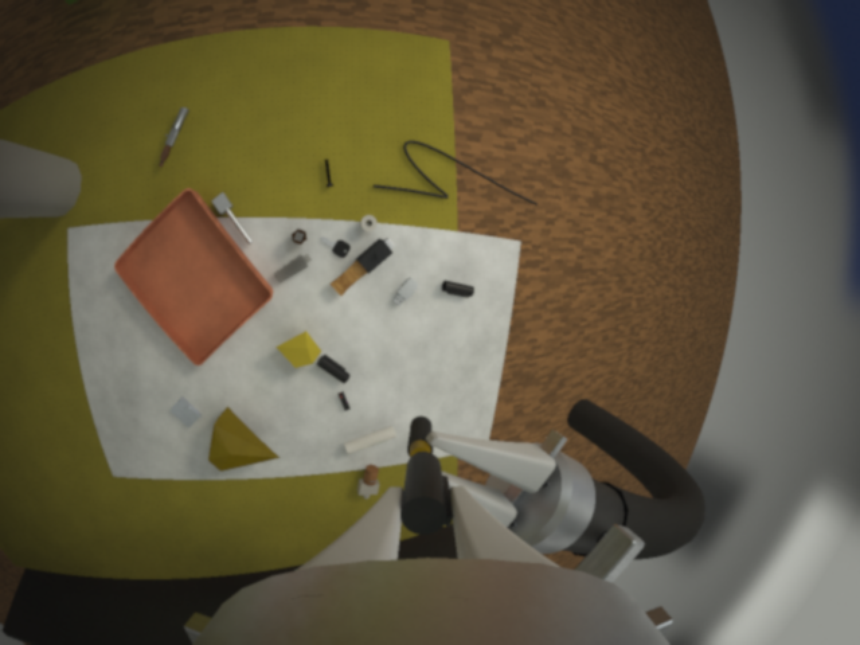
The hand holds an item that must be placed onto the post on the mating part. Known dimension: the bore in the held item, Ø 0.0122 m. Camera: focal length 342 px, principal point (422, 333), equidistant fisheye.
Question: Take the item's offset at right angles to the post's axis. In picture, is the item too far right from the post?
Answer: Yes
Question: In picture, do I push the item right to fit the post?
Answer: No
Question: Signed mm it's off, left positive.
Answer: -2 mm
